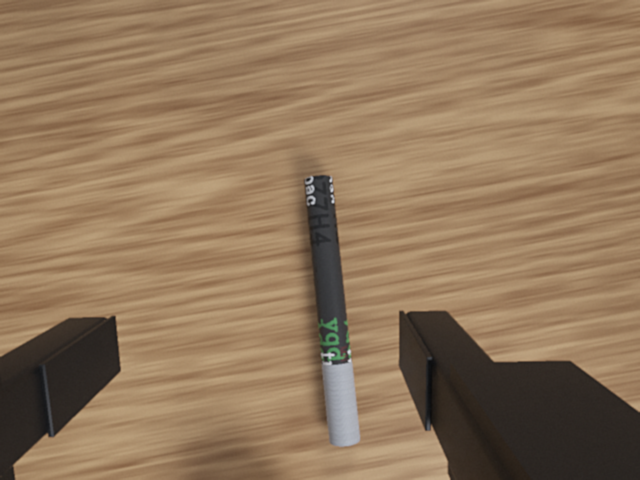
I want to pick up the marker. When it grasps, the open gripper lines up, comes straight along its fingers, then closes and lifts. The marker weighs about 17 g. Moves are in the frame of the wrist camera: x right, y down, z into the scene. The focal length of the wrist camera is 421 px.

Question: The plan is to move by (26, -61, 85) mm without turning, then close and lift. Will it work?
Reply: No.

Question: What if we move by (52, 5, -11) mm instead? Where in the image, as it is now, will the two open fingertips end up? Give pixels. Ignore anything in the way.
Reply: (284, 371) and (590, 366)

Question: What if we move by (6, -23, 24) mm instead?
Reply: (166, 264) and (401, 260)
